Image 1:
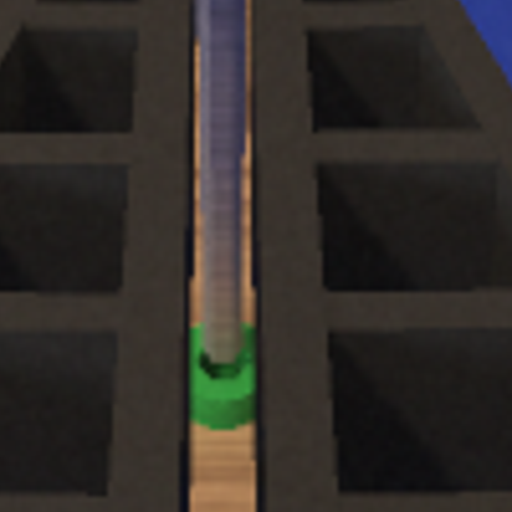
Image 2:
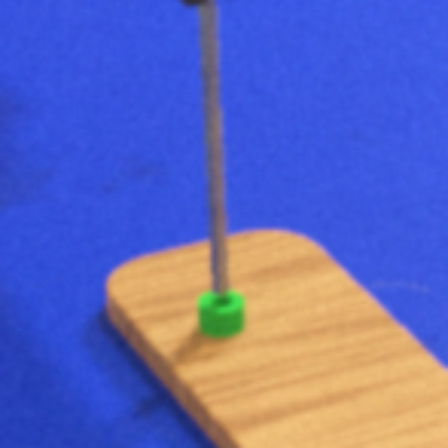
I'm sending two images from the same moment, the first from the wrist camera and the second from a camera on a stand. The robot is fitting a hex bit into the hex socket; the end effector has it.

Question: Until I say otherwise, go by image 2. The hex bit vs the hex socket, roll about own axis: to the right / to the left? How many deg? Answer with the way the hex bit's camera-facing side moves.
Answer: Can't tell exactly from this view: probably between 13° left and 22° right. A closer look or another angle would help.
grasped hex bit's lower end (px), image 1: [222, 349]
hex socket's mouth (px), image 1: [223, 359]
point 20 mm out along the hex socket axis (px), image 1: [223, 218]
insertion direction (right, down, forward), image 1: [0.02, 0.70, 0.71]
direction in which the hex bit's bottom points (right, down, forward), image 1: [0.03, 0.70, 0.71]
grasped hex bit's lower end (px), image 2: [220, 291]
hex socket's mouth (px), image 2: [221, 300]
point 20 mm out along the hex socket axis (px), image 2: [216, 191]
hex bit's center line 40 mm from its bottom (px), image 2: [210, 67]
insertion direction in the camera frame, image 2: [0.07, 0.88, 0.46]
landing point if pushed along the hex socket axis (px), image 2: [221, 300]
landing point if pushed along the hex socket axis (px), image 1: [222, 360]
